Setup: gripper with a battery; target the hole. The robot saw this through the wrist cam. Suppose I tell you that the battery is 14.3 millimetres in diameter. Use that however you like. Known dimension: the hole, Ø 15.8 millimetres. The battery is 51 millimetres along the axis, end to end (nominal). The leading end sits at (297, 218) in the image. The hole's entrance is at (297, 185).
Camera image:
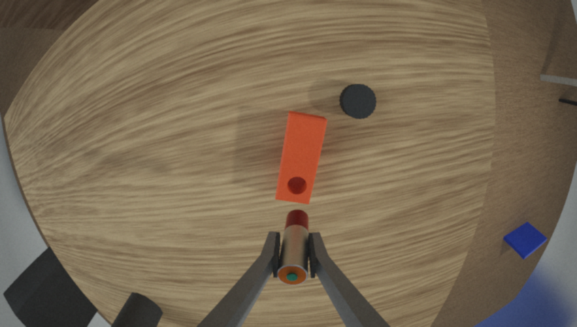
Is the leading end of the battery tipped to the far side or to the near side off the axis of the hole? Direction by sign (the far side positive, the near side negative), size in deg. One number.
+2
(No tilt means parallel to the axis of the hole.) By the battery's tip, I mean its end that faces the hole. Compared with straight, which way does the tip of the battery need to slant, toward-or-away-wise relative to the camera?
Toward the camera
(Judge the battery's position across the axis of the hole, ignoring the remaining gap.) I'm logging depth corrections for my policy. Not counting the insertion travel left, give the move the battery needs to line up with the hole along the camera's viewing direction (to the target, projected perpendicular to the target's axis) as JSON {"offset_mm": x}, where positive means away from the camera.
{"offset_mm": -5.1}
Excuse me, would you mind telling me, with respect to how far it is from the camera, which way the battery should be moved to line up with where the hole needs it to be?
Nearer the camera
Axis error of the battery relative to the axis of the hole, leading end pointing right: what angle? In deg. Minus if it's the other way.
+4
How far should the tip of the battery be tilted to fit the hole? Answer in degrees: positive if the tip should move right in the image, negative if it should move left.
-4°
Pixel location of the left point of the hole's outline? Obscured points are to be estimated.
(287, 186)
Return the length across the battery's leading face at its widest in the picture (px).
22 px
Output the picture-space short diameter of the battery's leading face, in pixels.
19 px
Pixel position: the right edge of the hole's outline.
(306, 185)
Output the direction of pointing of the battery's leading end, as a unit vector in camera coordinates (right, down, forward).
[0.08, -0.30, 0.95]
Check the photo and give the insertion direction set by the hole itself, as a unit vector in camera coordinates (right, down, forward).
[0.02, -0.33, 0.94]
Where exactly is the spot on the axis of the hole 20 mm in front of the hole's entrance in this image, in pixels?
(297, 197)
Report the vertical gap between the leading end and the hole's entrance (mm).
38.7 mm
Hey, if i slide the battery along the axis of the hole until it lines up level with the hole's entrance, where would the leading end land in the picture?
(296, 191)
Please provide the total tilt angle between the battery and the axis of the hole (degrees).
4°
